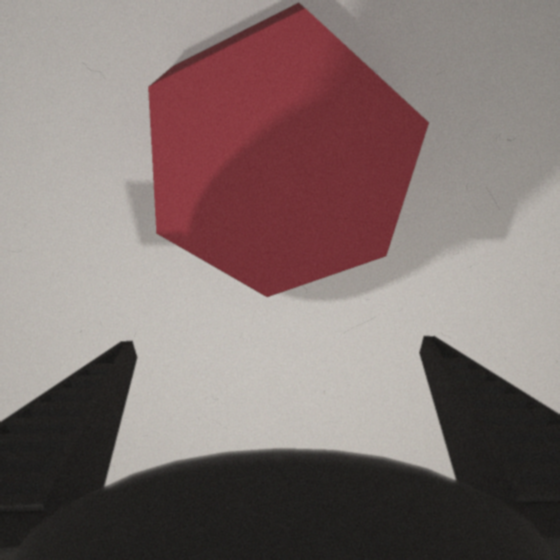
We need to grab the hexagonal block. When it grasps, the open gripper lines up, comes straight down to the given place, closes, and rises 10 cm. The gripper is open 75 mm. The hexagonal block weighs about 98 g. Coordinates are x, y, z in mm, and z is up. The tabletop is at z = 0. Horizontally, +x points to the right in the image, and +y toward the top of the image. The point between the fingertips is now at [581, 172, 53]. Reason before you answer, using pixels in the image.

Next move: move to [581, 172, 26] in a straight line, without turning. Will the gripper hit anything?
Path of the gripper's tip: [278, 346] to [277, 285]
Height above the table: 53 mm to 26 mm
Nothing is in the way.
Answer: No.
